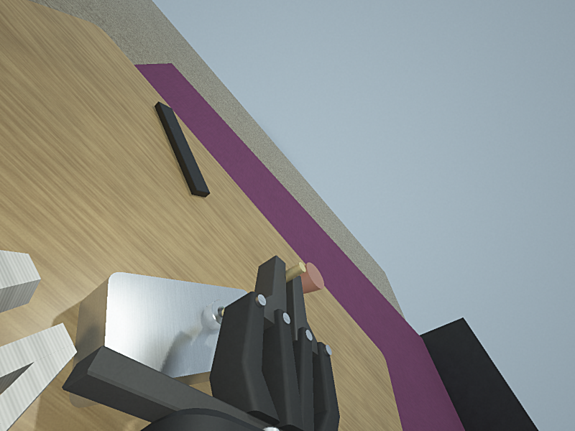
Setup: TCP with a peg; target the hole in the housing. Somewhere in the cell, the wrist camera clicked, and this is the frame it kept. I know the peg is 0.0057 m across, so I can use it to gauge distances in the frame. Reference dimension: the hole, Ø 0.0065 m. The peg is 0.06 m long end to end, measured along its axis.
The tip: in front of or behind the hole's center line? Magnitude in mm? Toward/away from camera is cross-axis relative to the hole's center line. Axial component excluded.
2.3 mm in front
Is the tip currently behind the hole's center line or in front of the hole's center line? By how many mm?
2.3 mm in front
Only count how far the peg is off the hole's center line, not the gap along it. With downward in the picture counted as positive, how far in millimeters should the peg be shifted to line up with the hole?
-1.6 mm
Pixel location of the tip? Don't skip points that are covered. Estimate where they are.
x=223, y=314
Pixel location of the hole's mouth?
x=222, y=312
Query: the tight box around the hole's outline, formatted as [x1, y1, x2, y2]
[218, 306, 226, 317]
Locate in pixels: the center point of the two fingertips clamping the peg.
x=280, y=271
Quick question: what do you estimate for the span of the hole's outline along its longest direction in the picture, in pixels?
11
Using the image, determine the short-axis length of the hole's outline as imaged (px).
7
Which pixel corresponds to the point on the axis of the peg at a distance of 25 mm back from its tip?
x=253, y=296
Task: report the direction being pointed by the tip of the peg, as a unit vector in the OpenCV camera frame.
[-0.76, 0.55, 0.35]
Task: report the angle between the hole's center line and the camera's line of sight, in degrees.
49
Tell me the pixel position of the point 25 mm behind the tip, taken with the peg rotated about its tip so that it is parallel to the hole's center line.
x=253, y=296
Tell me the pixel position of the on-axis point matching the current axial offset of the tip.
x=224, y=310
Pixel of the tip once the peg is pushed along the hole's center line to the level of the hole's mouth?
x=221, y=315
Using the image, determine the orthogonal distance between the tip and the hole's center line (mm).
2.8
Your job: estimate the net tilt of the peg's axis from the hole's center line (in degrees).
0
